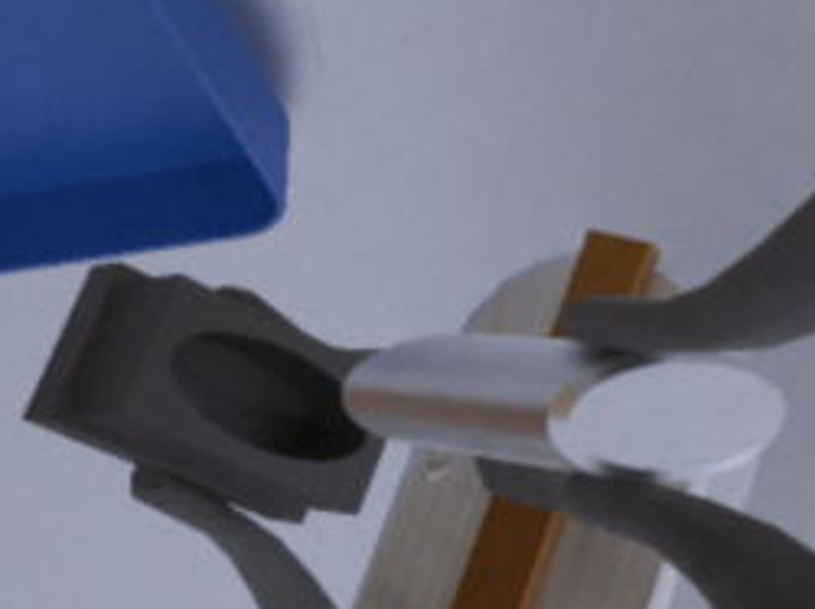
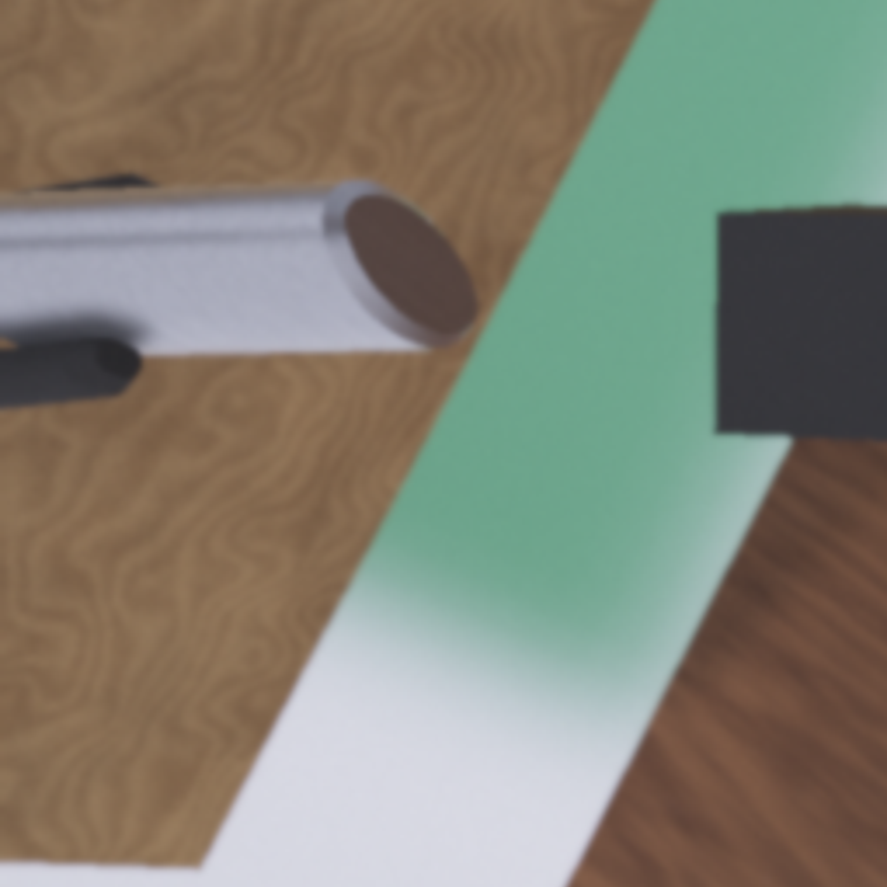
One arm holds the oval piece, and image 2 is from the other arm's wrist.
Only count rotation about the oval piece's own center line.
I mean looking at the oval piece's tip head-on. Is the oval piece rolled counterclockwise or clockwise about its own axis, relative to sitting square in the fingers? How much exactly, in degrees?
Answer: 0 degrees
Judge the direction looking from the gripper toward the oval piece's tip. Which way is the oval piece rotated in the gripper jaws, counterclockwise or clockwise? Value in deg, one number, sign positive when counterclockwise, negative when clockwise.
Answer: 0
